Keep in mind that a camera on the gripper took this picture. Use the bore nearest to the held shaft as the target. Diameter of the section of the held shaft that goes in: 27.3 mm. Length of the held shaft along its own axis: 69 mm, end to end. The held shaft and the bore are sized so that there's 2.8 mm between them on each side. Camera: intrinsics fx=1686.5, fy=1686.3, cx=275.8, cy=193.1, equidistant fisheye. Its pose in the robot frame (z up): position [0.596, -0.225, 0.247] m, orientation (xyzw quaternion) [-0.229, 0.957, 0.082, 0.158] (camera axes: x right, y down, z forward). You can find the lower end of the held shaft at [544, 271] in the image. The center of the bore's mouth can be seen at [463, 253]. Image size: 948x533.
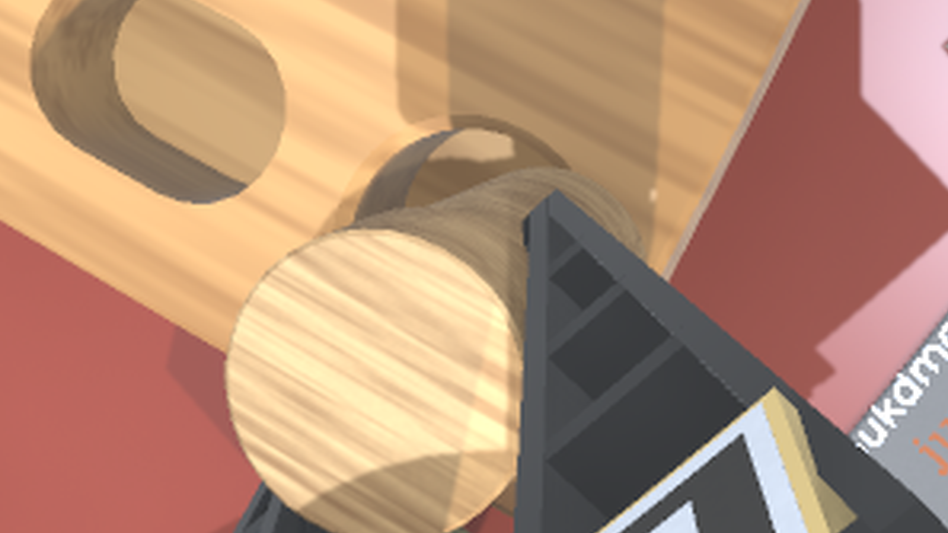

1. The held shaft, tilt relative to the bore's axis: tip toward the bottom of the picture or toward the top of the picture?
Up

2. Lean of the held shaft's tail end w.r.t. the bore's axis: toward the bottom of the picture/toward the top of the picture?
Down

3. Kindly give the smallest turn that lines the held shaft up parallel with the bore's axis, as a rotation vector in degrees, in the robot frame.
[3, -1, 0]

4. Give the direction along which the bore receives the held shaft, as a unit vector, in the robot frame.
[0.00, 0.00, -1.00]

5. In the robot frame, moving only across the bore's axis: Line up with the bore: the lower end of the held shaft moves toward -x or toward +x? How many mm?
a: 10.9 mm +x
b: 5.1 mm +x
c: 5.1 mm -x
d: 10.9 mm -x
a

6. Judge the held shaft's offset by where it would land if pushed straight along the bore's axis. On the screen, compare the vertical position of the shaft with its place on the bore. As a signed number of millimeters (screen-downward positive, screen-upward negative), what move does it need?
-1.6 mm

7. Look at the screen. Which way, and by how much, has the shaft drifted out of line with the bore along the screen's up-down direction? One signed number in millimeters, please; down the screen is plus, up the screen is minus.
+1.6 mm

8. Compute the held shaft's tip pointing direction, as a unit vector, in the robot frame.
[-0.02, -0.04, -1.00]

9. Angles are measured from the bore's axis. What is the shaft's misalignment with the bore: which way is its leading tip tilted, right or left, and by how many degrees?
Right, 2 degrees
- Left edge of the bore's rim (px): [345, 248]
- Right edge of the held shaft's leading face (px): [647, 276]
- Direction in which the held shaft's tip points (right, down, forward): [0.38, -0.11, 0.92]
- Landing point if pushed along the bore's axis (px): [547, 269]
